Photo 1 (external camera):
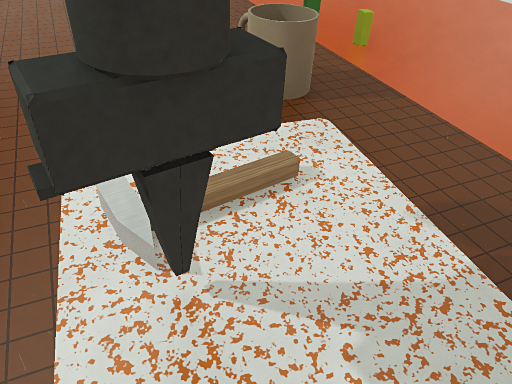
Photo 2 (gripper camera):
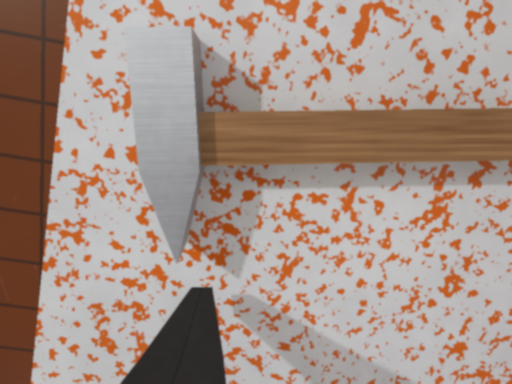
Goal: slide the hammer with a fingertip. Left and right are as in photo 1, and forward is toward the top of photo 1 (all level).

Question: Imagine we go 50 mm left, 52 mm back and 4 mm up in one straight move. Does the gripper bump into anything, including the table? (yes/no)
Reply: no
